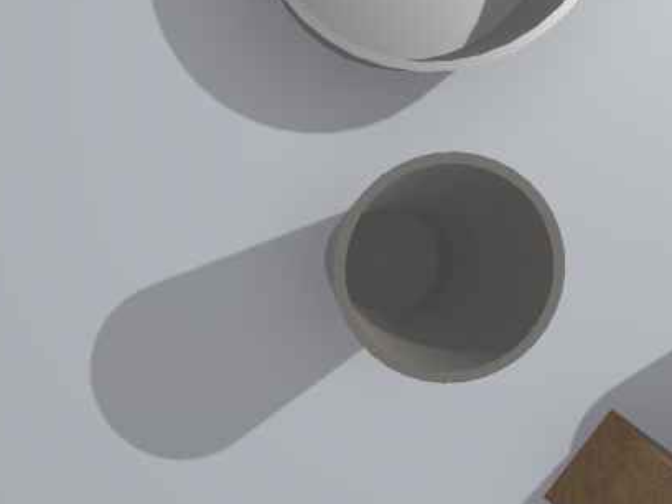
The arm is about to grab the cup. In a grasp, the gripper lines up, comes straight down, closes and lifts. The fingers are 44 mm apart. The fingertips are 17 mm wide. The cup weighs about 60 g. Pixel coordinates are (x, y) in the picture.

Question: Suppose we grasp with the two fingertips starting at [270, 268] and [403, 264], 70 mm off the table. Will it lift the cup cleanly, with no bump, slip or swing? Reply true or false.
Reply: true
